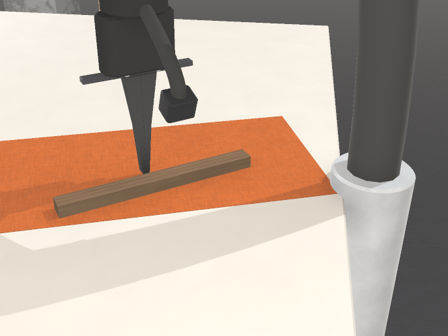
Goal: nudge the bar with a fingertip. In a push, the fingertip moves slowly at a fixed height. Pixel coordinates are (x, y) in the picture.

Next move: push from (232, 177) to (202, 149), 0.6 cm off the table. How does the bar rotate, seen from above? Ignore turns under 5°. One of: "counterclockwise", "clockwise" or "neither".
counterclockwise
